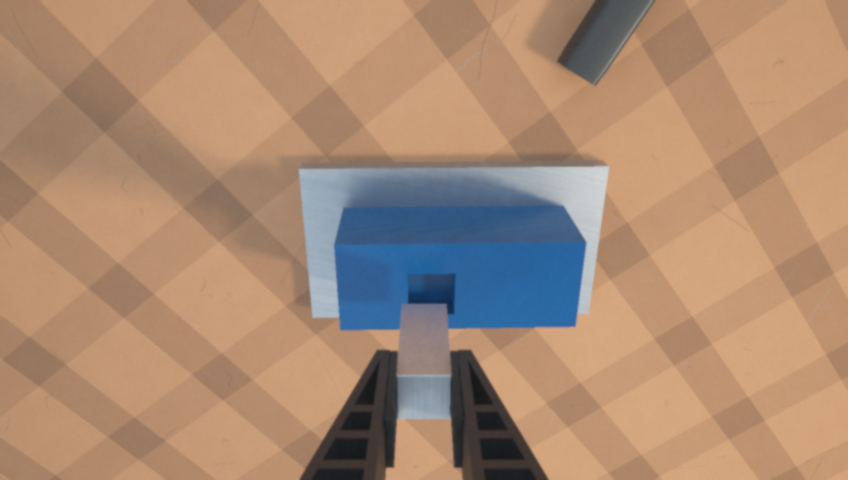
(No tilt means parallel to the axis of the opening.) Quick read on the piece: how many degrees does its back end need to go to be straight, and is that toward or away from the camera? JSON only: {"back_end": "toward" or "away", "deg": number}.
{"back_end": "away", "deg": 3}
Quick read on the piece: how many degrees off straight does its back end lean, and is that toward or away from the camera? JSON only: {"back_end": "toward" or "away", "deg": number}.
{"back_end": "toward", "deg": 3}
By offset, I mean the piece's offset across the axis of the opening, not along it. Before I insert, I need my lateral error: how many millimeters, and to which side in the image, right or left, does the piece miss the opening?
3.0 mm, left
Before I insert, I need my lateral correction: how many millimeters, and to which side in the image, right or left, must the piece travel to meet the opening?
3.0 mm, right
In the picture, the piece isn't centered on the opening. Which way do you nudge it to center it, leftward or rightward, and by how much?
Rightward, 3.0 mm
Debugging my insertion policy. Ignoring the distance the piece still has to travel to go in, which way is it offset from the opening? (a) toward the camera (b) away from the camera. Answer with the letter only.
b
